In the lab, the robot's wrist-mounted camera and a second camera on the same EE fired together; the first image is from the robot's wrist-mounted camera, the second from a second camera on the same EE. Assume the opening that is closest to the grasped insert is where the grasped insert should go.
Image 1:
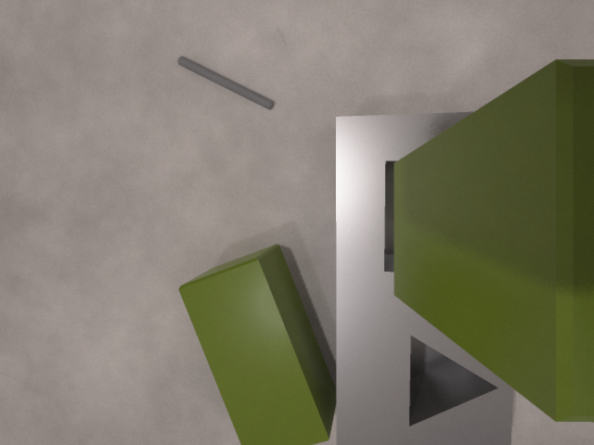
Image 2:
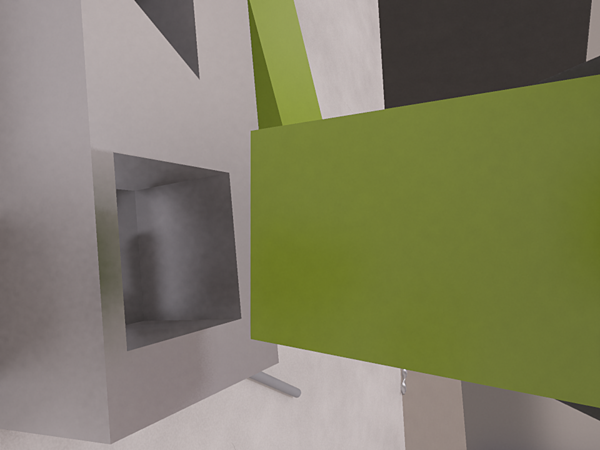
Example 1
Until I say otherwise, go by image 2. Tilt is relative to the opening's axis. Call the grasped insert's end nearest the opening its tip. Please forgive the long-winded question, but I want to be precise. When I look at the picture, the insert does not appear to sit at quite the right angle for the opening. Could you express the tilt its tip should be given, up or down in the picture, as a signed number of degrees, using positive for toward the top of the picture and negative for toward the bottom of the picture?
-6°

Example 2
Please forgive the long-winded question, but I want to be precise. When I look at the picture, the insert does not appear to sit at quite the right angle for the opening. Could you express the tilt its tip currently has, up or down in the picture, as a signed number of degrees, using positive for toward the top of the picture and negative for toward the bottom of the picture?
+6°

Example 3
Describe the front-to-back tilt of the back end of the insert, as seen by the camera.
Leaning toward the camera

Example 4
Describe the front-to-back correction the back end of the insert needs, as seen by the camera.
Leaning away from the camera

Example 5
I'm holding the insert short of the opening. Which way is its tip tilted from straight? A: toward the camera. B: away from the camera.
B
